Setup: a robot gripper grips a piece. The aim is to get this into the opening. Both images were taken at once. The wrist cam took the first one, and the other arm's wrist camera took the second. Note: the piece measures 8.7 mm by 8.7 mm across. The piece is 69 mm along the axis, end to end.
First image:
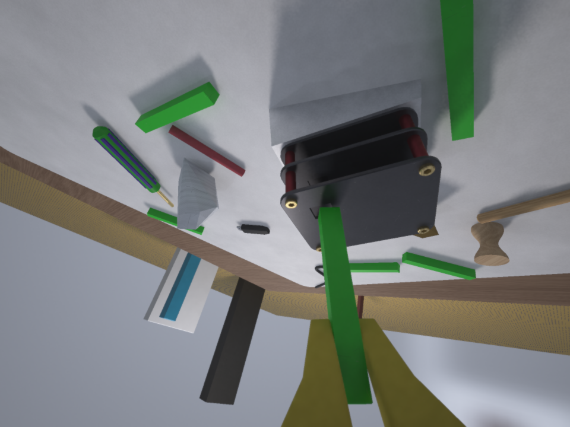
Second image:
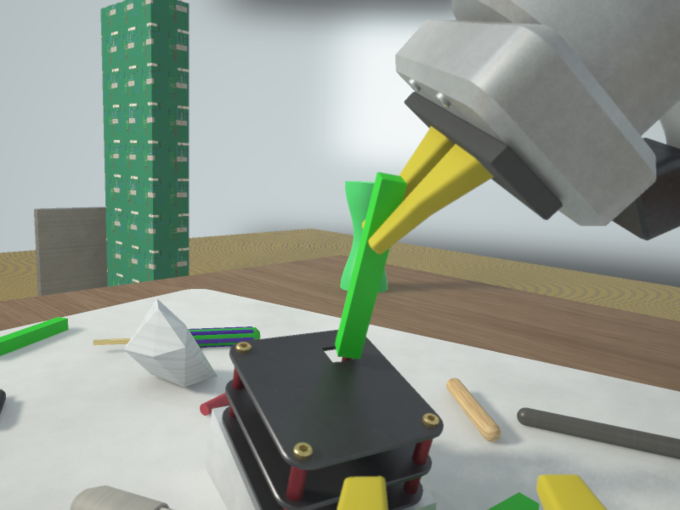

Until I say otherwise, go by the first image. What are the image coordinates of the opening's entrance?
(322, 211)
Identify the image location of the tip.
(328, 212)
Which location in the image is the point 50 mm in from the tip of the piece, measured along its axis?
(344, 333)
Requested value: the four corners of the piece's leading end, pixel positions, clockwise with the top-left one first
(319, 206), (339, 206), (336, 218), (318, 218)
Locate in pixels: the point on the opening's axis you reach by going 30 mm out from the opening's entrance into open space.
(329, 273)
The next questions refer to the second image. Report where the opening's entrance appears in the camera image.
(338, 353)
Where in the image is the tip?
(347, 351)
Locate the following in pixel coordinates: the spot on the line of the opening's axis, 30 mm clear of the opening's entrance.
(353, 284)
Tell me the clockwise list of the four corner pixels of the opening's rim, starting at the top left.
(321, 348), (343, 344), (355, 359), (333, 362)
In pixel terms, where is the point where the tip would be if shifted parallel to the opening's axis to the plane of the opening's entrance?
(346, 357)
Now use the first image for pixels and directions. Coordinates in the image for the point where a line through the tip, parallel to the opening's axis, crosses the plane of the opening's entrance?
(327, 208)
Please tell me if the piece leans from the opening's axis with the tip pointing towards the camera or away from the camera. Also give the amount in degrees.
Away, 2.1°
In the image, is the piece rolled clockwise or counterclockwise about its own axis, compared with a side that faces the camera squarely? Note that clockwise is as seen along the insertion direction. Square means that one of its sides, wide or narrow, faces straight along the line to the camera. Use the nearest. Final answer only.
Clockwise
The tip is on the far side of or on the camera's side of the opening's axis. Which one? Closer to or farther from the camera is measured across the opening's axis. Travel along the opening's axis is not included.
Camera's side
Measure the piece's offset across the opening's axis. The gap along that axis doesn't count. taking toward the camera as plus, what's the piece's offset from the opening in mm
+2 mm
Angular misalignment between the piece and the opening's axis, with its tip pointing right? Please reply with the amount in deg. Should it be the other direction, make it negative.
-0.4
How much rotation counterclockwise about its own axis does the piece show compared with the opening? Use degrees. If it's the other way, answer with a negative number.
-21.1
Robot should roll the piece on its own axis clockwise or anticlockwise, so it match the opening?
anticlockwise
